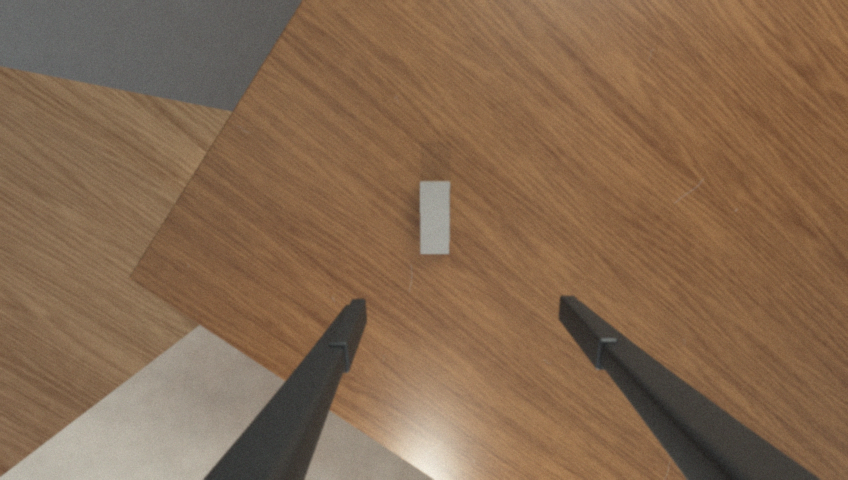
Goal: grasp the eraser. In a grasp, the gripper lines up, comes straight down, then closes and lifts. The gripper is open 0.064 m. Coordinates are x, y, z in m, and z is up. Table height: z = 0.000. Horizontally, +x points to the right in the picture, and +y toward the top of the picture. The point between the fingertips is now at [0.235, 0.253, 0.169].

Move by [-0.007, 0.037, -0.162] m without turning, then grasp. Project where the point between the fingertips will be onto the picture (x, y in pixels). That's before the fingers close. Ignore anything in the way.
[434, 169]

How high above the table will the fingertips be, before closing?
0.008 m

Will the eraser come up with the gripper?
No.
